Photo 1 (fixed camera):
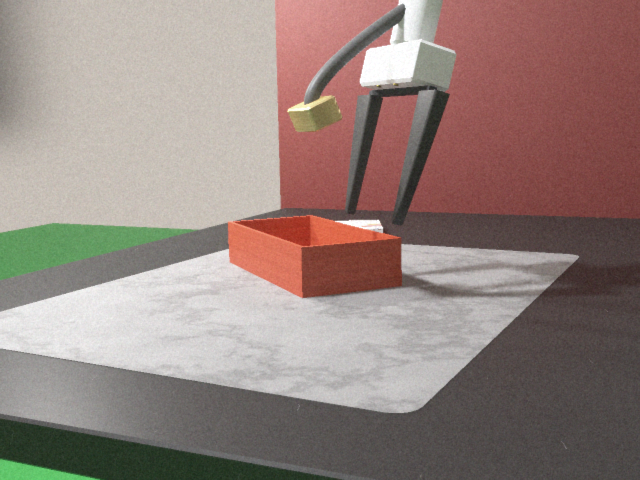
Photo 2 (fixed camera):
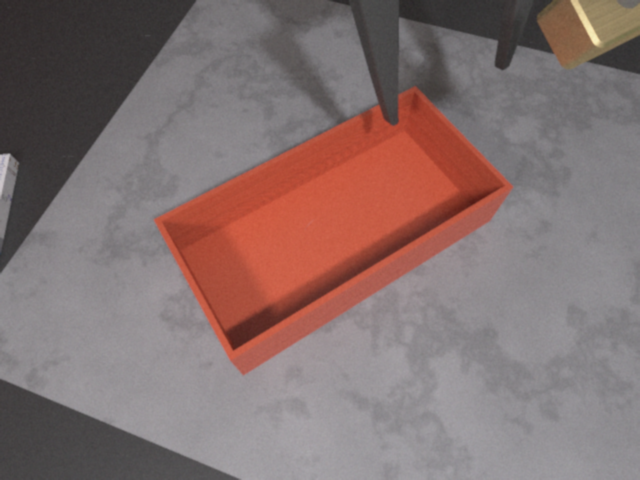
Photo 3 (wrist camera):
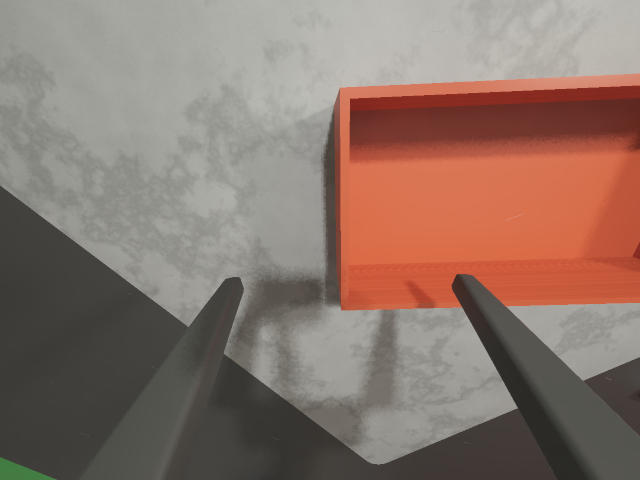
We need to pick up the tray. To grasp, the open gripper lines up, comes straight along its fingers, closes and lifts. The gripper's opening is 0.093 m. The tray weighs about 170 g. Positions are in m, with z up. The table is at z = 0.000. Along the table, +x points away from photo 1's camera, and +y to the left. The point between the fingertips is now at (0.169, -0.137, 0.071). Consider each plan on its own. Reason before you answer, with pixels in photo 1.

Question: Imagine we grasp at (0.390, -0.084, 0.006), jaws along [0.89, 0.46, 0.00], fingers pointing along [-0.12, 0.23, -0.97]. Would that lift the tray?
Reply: Open fingertips: (303, 243) and (337, 253)
Their height above the table: 0.006 m
Way in: clear.
Between the pads: nothing. They close 0.008 m to the side of it.
Answer: No

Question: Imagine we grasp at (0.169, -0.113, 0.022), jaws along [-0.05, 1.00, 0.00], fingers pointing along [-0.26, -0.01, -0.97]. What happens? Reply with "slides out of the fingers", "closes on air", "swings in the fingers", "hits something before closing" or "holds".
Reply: Open fingertips: (301, 269) and (394, 266)
Their height above the table: 0.022 m
Way in: a finger hits the tray at (395, 238).
Answer: hits something before closing

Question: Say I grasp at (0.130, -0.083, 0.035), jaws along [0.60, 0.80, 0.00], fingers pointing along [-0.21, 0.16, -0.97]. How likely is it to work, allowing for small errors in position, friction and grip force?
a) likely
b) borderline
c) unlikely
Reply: Open fingertips: (279, 258) and (358, 267)
Their height above the table: 0.035 m
Way in: clear.
The fingers overlap it by 0.016 m from their tips.
They only catch its edge, so the first finger pushes it aside.
Answer: c

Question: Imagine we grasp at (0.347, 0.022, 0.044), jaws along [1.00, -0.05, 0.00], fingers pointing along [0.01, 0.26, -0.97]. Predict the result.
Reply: Open fingertips: (225, 230) and (237, 219)
Their height above the table: 0.044 m
Way in: clear.
The fingers overlap it by 0.007 m from their tips.
They only catch its edge, so the first finger pushes it aside.
Answer: A finger catches its edge, and pushes it aside.

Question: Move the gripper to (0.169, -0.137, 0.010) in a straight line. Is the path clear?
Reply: Path of the gripper's tip: (371, 219) to (372, 279)
Height above the table: 0.071 m to 0.010 m
Nothing is in the way.
Answer: Yes.

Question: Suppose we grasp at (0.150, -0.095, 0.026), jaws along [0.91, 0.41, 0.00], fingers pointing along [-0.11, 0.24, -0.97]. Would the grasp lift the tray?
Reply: Open fingertips: (310, 260) and (350, 276)
Their height above the table: 0.026 m
Way in: clear.
The fingers overlap it by 0.025 m from their tips.
Width at the pads: 0.003 m
Once gripped, the pads press on it head-on.
Weight: about 170 g
Center of mass: (307, 258)
The pads can hold that.
Answer: Yes

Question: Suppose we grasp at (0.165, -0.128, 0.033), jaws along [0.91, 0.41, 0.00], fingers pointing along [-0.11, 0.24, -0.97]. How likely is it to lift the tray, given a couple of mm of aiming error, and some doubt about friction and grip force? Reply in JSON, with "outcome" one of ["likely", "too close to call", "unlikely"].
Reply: Open fingertips: (342, 250) and (385, 265)
Their height above the table: 0.033 m
Way in: clear.
The fingers overlap it by 0.017 m from their tips.
Width at the pads: 0.003 m
Once gripped, the pads press on it head-on.
Weight: about 170 g
Center of mass: (307, 258)
The pads can hold that.
Answer: {"outcome": "likely"}

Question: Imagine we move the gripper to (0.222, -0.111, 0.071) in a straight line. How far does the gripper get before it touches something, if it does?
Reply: Path of the gripper's tip: (371, 219) to (343, 213)
Height above the table: 0.071 m to 0.071 m
Nothing is in the way.
Answer: All the way
